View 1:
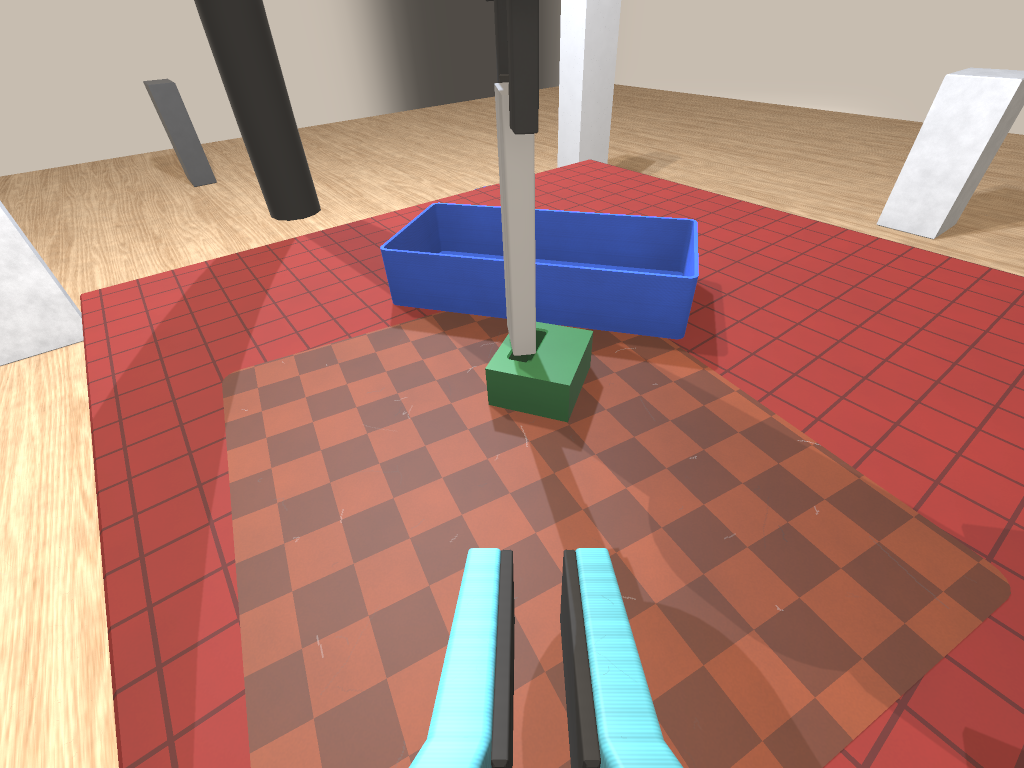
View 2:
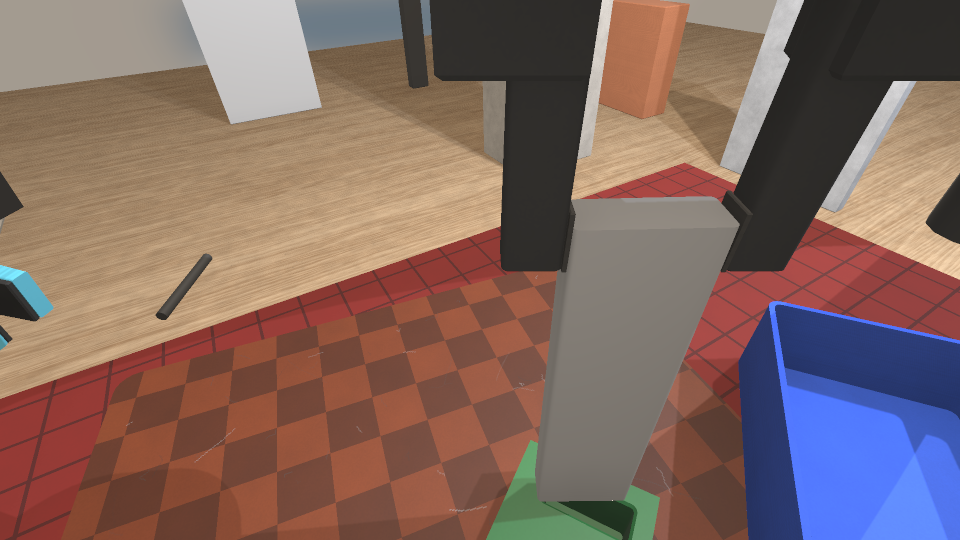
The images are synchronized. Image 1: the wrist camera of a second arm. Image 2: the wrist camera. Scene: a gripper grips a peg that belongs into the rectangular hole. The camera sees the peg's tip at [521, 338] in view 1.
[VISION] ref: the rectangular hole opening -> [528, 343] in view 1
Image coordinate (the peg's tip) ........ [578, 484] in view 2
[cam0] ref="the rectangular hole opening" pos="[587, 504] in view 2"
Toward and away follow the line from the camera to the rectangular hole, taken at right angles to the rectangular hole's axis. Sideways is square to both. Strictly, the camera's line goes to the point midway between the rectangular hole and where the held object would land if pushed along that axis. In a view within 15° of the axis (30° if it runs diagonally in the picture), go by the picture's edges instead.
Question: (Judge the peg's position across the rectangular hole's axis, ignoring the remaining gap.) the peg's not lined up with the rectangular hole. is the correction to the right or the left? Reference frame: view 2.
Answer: to the right

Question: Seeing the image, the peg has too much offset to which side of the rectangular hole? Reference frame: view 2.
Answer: The left

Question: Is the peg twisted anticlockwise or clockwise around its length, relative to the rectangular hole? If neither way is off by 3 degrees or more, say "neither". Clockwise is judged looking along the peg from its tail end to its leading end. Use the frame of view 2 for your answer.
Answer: anticlockwise

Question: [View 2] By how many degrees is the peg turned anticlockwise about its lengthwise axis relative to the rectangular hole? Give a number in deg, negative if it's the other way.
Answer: +27

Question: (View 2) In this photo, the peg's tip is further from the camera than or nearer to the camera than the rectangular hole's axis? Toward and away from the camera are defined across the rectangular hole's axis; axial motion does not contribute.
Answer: further

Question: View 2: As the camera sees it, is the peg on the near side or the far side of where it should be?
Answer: the far side

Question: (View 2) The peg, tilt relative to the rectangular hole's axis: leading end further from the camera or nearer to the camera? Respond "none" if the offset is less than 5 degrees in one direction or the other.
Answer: none
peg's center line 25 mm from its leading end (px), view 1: [519, 297]
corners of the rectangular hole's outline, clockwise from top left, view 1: [527, 327], [547, 330], [529, 362], [507, 357]
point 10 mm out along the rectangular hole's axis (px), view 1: [527, 328]
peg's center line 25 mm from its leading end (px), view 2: [587, 449]
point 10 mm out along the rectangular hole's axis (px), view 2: [591, 491]
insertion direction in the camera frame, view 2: [0.03, 0.78, 0.62]
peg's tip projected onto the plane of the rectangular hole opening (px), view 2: [576, 492]
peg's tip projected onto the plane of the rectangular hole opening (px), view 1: [521, 347]
